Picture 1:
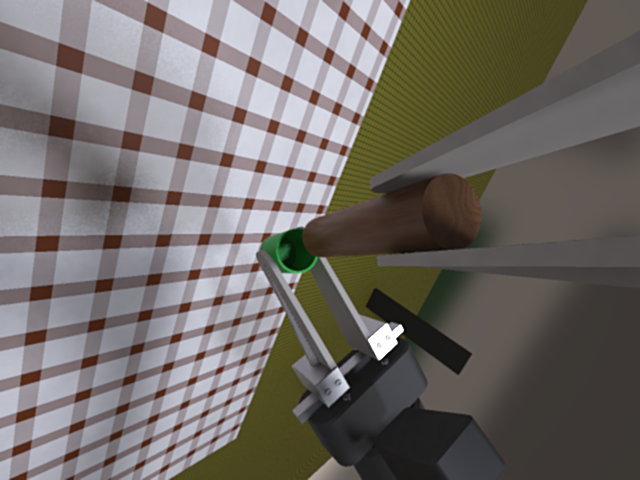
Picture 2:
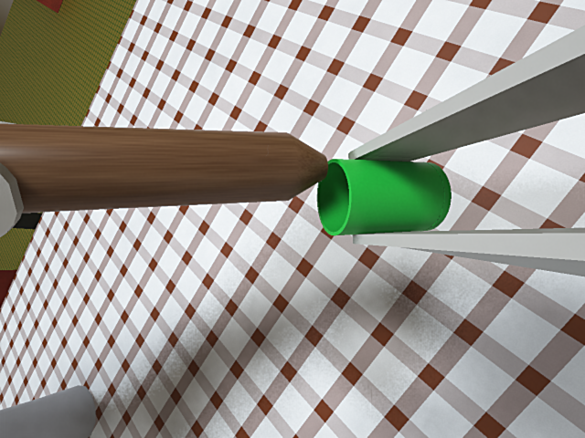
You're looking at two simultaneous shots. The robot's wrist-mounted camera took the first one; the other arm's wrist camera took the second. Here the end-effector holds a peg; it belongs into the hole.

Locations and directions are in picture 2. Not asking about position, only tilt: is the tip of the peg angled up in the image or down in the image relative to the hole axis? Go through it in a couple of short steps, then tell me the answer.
Tip at (322, 166)
50 mm back along its center line: (162, 168)
If it were straight, that would be at (162, 162)
The difference has a component of 6.0 px down in the image
At about 3.56 px/mm, that's 6.0 / 3.56 = 1.7 mm
Its back end leans asin(1.7 / 50) = 2° that way, so its tip points up in the image
Answer: up

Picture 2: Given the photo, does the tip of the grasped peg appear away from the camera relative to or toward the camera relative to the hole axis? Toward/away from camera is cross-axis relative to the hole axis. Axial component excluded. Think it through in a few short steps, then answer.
Picture 2: tip at (322, 166), hole at (332, 197)
Picture 1: tip at (312, 239), hole at (297, 250)
Let g be the gap along the axis, d the offset away from picture 2's camera, and s the offset downward in picture 2
s ≈ -10.2 mm
In picture 2 it looks 3.2 mm out along the axis: 0.9 g + 0.44 d + 0.02 s = 3.2
In picture 1 it looks -5.3 mm across the axis (down is positive): -0.97 d + 0.22 s = -5.3
Solving: g = 2.2 mm, d = 3.2 mm
Answer: away

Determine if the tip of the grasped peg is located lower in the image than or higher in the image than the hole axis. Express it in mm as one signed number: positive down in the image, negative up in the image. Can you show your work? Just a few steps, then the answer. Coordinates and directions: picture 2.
Tip at (322, 166), hole at (332, 197)
Gap along the axis ≈ 2.3 mm
Pushed straight in, it lands at (328, 167)
Its miss has a component of 30.3 px up in the image
Scale that way ≈ 2.98 px/mm
Offset = 30.3 / 2.98 = 10.2 mm
Answer: -10.2
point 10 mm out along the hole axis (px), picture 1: (304, 249)
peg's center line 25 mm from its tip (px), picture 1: (330, 235)
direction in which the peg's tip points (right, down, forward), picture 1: [-0.39, 0.07, 0.92]
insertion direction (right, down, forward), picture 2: [0.95, -0.03, 0.32]
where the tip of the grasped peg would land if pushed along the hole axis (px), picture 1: (311, 239)

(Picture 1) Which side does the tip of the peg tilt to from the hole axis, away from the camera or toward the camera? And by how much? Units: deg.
2 degrees away
